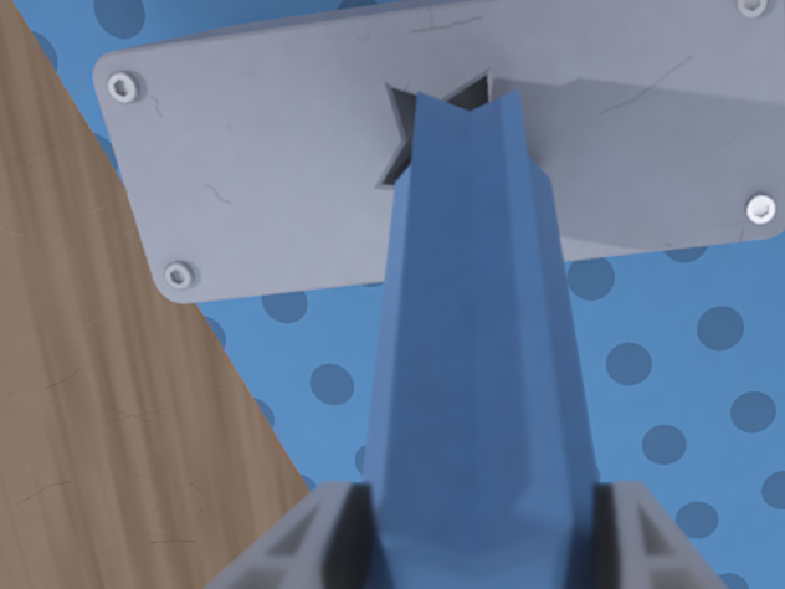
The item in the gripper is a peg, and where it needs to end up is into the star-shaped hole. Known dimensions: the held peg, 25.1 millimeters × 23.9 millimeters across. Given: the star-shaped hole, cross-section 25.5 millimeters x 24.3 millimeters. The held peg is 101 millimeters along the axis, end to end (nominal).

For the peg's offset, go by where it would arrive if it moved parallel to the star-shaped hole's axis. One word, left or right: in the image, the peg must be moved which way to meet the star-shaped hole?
left
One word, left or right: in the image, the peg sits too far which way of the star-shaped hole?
right
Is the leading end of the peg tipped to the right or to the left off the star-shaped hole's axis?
Left
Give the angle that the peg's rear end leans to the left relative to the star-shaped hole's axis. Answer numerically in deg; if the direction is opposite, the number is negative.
-7
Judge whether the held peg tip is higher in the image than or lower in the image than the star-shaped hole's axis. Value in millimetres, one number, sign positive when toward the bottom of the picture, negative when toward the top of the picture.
-0.5
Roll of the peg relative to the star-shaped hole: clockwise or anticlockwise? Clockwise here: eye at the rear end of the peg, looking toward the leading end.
Clockwise
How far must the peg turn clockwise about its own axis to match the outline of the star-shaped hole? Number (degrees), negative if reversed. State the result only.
-7
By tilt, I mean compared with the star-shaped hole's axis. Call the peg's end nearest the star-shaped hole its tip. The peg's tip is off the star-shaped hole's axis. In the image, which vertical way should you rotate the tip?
Down
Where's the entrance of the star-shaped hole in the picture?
(450, 150)
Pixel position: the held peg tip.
(471, 153)
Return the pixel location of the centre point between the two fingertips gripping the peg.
(483, 513)
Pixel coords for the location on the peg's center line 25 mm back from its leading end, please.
(473, 225)
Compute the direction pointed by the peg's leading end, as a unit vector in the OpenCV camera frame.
[-0.07, -0.63, 0.77]
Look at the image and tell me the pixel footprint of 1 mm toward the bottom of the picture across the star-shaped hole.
6.3
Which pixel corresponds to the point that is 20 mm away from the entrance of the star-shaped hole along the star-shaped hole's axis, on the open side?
(429, 174)
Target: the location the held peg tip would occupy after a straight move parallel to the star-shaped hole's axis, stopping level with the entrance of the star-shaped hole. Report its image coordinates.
(476, 147)
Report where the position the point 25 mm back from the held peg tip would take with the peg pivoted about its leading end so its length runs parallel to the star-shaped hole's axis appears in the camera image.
(448, 186)
